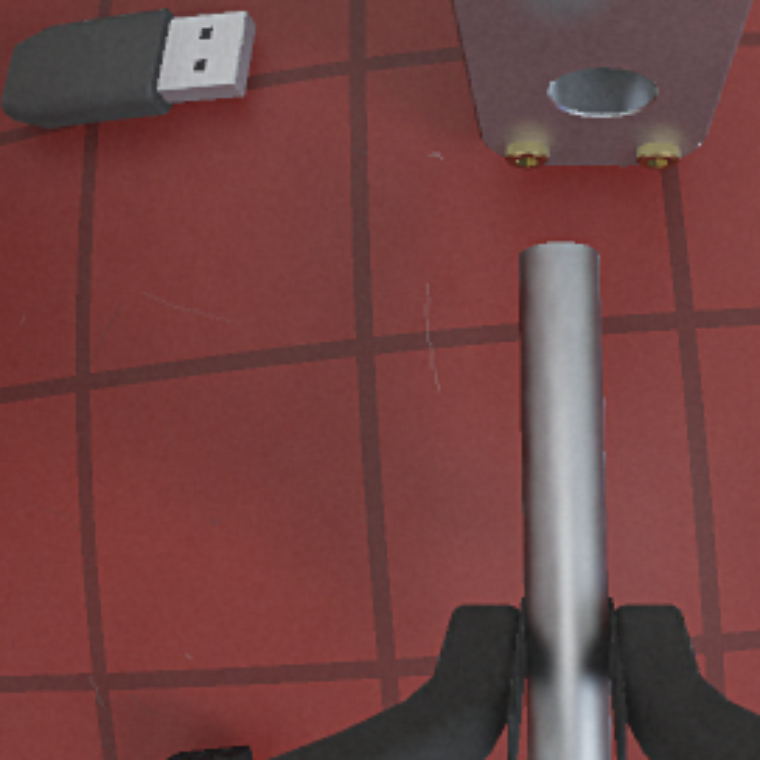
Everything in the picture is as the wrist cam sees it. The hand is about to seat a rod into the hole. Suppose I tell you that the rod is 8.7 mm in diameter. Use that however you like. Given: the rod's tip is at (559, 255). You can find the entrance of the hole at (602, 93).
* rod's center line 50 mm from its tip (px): (568, 727)
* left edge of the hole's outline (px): (549, 94)
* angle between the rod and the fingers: 71°
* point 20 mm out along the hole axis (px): (604, 269)
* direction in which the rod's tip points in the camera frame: [-0.02, -1.00, 0.04]
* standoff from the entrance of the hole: 17 mm
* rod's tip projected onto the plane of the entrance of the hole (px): (559, 117)
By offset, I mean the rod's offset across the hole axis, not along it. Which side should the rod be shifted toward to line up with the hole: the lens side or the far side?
the lens side
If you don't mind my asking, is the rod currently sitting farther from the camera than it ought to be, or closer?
farther
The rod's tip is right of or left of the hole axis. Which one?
left
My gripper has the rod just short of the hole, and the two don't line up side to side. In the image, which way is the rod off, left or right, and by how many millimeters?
Left, 5 mm
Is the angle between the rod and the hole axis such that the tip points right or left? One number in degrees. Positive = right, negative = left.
-1
